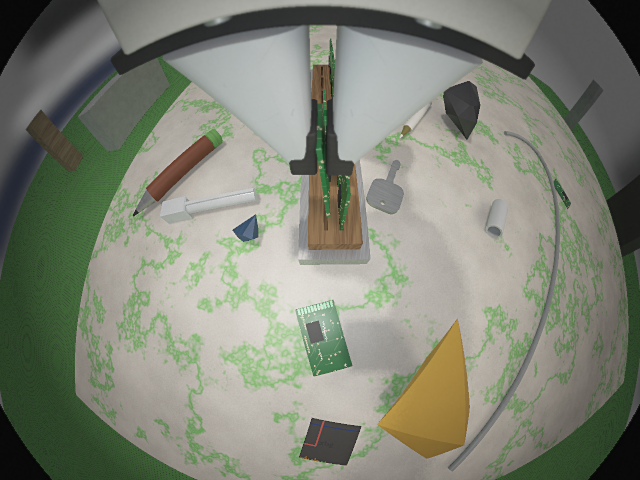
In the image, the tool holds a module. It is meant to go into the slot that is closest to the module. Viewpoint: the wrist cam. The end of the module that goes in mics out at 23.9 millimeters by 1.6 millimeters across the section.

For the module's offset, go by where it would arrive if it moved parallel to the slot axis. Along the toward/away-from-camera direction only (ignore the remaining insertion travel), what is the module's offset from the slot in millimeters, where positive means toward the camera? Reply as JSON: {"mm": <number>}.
{"mm": 5}

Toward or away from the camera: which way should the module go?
Away from the camera

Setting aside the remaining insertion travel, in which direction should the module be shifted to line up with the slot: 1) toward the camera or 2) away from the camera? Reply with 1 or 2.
2

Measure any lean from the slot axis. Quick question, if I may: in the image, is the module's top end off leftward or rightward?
It is off 6° leftward.

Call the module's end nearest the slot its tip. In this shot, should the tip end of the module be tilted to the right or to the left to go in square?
It should be tilted to the left.

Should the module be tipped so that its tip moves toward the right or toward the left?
Its tip should move toward the left.

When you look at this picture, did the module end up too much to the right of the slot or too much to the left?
right

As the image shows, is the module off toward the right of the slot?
Yes
